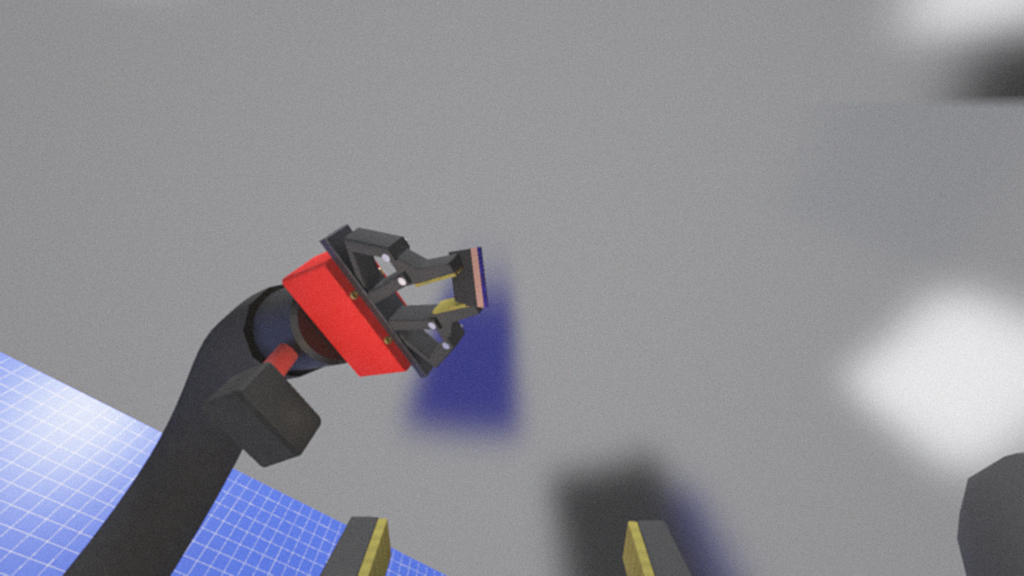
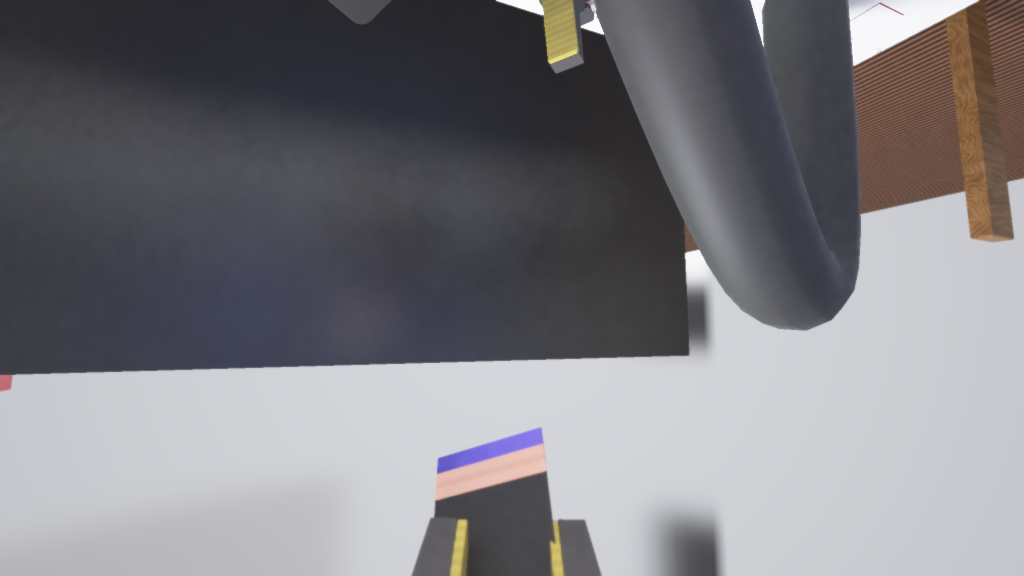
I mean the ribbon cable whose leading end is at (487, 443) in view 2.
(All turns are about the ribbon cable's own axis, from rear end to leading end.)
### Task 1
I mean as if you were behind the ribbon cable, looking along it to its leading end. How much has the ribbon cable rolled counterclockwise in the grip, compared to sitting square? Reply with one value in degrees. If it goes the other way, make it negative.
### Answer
+28
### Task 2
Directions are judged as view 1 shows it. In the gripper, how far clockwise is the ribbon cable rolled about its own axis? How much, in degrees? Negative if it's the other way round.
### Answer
+28
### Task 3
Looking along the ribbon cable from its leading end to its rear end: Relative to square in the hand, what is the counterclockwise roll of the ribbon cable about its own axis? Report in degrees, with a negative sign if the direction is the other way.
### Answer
-28
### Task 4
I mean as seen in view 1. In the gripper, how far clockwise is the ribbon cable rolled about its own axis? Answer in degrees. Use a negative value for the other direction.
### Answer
+28
